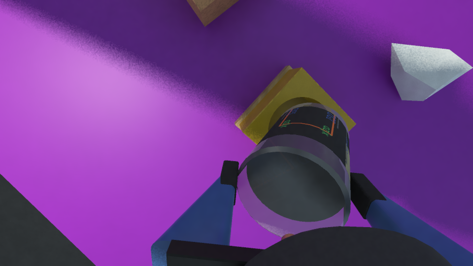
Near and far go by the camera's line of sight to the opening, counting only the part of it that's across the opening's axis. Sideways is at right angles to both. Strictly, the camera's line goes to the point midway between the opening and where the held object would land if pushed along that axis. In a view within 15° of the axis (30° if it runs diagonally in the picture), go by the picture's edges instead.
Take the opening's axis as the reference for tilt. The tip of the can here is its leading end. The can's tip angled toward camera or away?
away

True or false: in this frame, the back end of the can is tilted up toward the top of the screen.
False

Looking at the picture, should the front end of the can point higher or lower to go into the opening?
lower
